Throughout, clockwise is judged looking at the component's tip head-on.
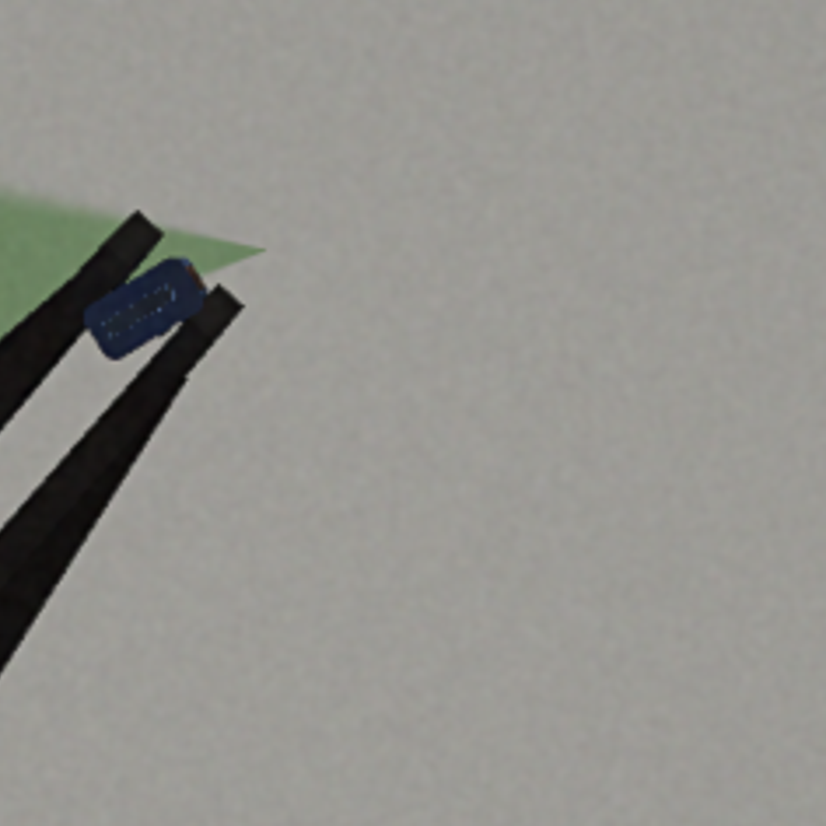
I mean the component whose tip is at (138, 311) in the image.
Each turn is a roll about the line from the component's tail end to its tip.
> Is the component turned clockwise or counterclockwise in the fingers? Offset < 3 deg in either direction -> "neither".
clockwise
